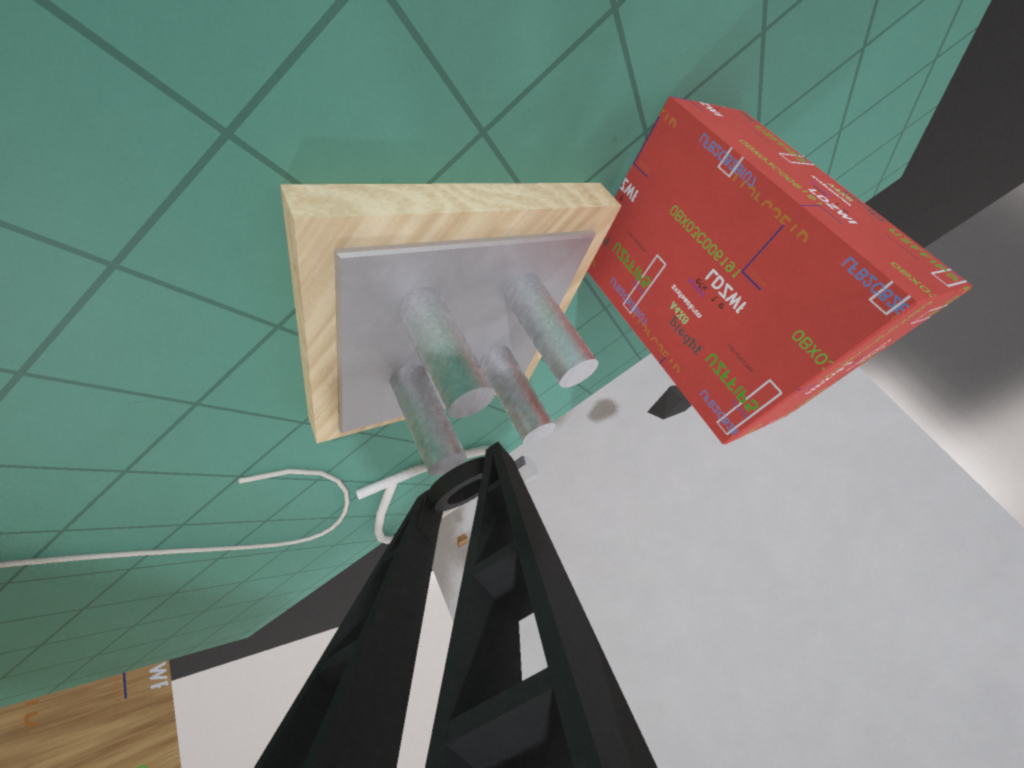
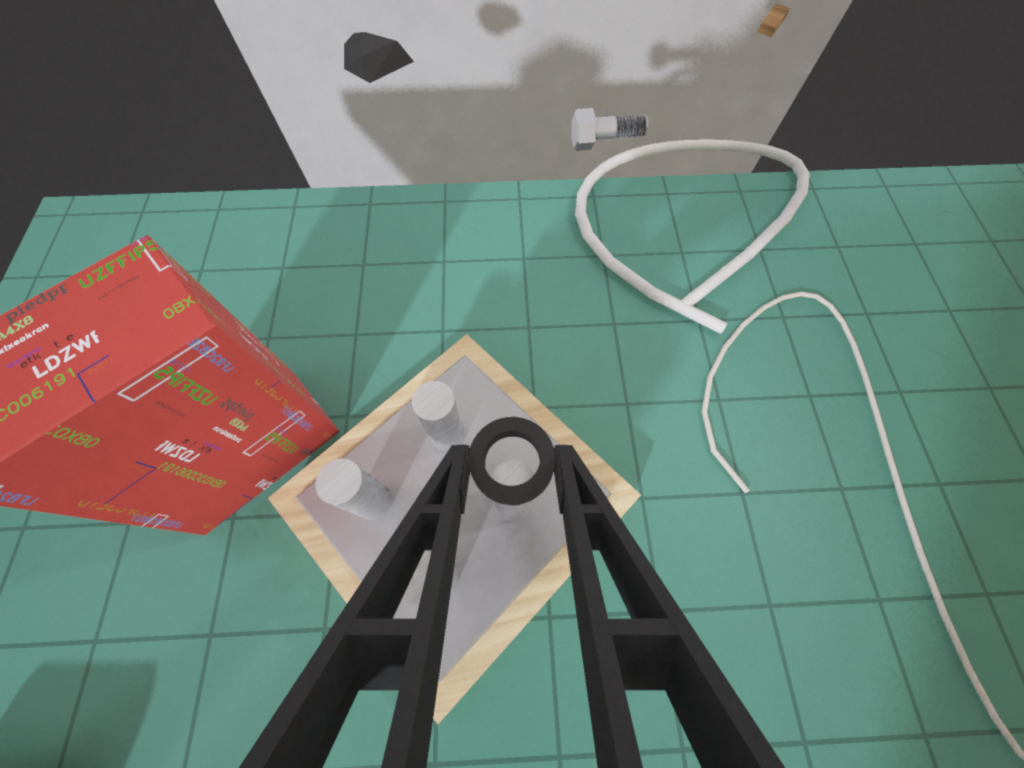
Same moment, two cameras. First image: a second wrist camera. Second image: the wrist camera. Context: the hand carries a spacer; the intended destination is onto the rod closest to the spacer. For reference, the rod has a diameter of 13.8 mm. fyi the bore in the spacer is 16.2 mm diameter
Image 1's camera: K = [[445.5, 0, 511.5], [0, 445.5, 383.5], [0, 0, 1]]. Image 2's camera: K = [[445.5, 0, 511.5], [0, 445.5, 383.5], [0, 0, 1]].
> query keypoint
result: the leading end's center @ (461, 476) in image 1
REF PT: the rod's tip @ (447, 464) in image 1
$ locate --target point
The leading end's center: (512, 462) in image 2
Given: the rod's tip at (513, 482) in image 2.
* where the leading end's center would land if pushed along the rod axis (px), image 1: (456, 465)
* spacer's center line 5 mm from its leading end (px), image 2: (511, 457)
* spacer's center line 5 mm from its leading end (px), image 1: (468, 489)
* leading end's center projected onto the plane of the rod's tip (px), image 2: (512, 466)
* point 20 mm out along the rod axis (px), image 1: (472, 519)

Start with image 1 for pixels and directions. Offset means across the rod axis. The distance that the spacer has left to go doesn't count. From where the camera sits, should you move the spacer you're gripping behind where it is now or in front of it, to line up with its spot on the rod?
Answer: In front

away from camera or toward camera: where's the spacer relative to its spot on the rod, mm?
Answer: away from camera, 4.3 mm

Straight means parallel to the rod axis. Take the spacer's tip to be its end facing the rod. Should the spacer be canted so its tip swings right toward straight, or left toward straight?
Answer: Right

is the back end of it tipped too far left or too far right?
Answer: right
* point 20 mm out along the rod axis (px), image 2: (513, 467)
